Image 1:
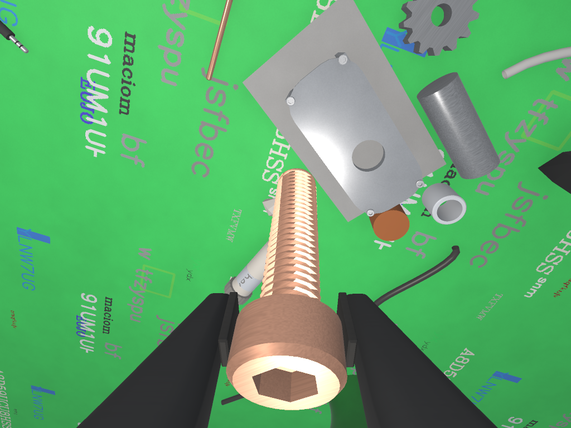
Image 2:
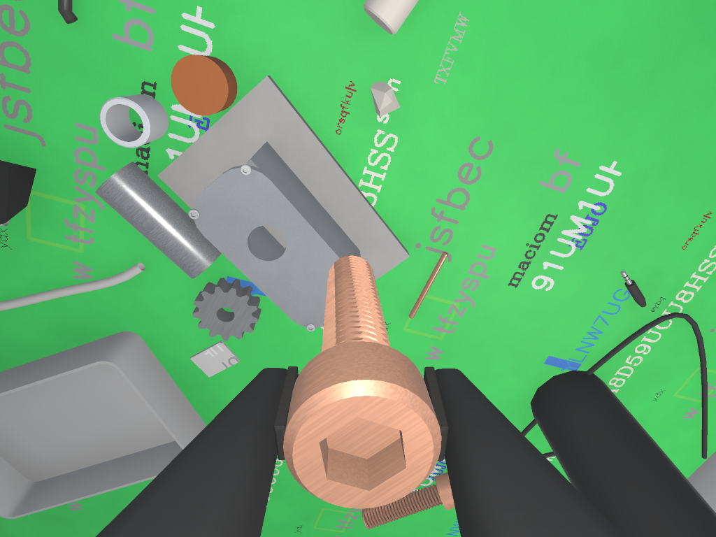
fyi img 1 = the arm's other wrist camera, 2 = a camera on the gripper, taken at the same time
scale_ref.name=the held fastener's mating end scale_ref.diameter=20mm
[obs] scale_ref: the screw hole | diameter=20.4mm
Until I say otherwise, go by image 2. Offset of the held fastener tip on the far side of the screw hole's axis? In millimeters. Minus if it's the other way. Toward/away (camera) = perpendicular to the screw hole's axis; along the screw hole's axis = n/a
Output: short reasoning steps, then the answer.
Image 2: tip at (351, 276), screw hole at (266, 243)
Image 1: tip at (296, 184), screw hole at (368, 156)
Let g be the gap along the axis, d the offset away from image 2's camera, and s the offset to the right in image 2
s ≈ 41.6 mm
In image 2 it looks 0.4 mm out along the axis: 0.42 g + 0.88 d - 0.21 s = 0.4
In image 1 it looks -5.5 mm out along the axis: 0.34 g - 0.67 d - 0.66 s = -5.5
Solving: g = 43.8 mm, d = -10.5 mm
=> -10.5
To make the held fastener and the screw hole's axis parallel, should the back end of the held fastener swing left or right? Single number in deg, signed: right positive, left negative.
2
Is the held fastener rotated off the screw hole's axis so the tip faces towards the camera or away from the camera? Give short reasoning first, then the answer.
If it were straight, the held fastener would be seen about 28° from end-on
It's seen about 20° from end-on
Its back end leans 28 - 20 = 8° towards the camera, so its tip points away from the camera
=> away
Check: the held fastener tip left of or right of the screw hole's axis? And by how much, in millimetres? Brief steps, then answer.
Tip at (351, 276), screw hole at (266, 243)
Gap along the axis ≈ 44.0 mm
Pushed straight in, it lands at (347, 237)
Its miss has a component of 79.0 px right
Scale that way ≈ 1.9 px/mm
Offset = 79.0 / 1.9 = 41.6 mm
=> right, 41.6 mm
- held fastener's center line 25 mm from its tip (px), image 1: (295, 212)
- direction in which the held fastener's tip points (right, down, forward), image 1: [0.06, -0.57, 0.82]
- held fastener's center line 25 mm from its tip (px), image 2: (352, 298)
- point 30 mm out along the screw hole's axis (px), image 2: (257, 269)
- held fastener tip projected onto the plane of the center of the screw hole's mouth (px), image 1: (299, 158)
